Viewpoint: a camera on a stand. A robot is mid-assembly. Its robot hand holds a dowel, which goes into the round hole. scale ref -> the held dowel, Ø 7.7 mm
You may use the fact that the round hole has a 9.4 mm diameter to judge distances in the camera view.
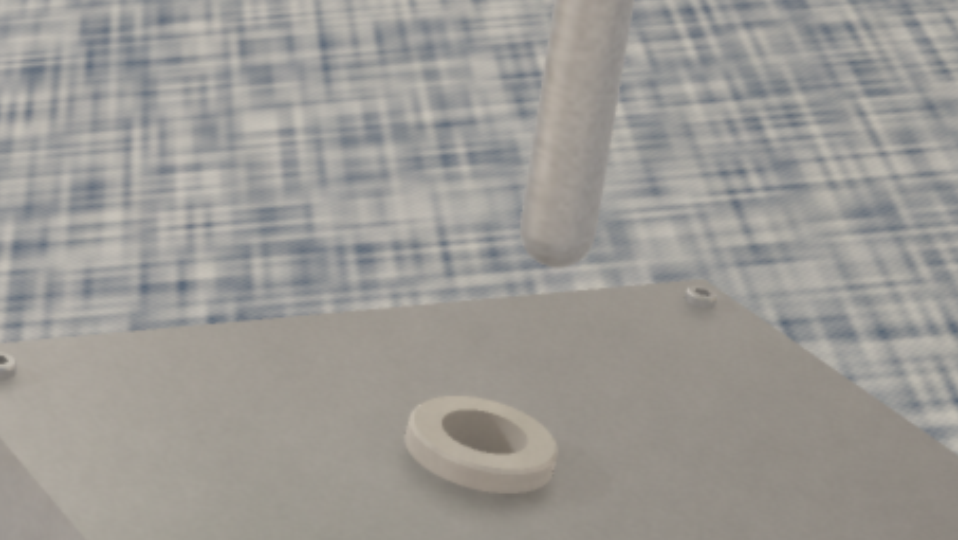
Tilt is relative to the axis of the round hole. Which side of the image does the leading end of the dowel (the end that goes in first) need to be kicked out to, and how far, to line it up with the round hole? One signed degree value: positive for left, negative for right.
5°

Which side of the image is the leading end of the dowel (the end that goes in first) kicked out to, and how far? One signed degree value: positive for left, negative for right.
-5°

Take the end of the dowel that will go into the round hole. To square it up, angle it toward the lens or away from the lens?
Away from the lens

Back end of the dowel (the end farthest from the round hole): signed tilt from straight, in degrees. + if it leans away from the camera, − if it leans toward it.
5°

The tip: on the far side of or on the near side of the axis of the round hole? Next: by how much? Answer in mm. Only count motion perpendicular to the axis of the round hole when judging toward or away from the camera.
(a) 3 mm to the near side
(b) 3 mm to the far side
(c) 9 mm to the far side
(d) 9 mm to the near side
a

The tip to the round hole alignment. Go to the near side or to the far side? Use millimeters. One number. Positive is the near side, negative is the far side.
-3
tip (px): (552, 265)
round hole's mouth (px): (484, 431)
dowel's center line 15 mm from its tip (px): (574, 122)
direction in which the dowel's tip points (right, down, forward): [-0.12, 0.95, 0.29]
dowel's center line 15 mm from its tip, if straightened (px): (588, 128)
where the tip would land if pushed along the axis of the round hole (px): (503, 448)
